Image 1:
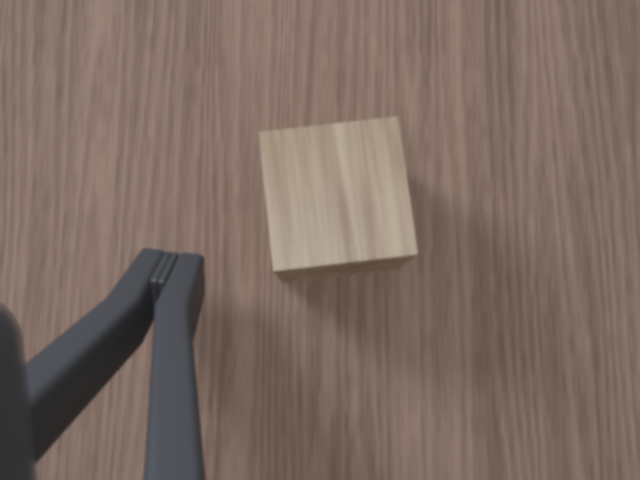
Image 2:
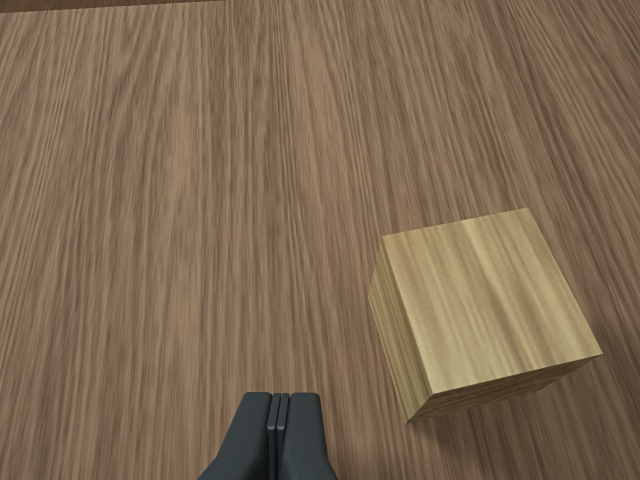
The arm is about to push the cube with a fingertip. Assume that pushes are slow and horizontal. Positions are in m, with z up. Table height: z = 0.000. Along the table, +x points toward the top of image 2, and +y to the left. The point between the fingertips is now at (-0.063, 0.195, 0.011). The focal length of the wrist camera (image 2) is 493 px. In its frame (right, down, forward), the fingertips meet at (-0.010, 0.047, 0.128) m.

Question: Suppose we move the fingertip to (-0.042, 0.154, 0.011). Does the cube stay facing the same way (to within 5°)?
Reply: Yes.

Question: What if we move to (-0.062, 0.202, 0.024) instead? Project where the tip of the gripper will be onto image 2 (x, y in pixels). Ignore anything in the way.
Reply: (249, 409)
